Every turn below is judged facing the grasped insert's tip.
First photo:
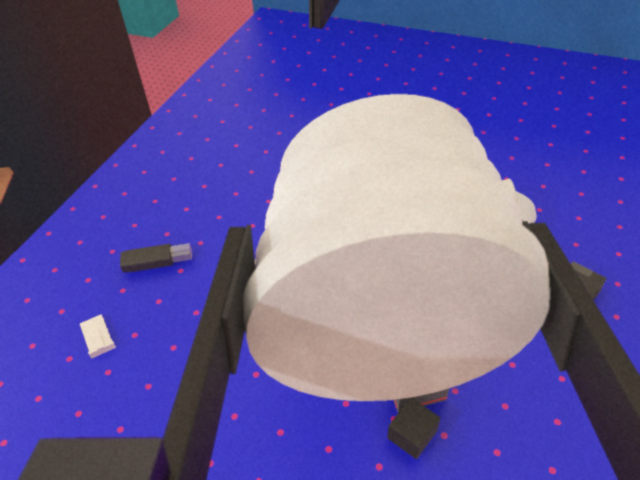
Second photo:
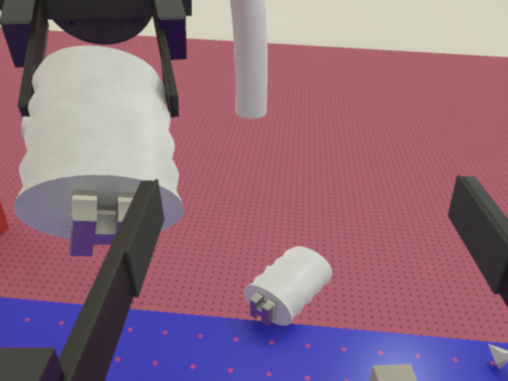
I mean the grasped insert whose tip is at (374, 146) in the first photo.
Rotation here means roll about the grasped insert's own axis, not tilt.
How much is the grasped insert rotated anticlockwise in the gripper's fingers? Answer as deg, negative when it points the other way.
-14
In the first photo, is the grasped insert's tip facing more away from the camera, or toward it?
Away
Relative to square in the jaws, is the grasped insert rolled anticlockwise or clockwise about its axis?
Clockwise
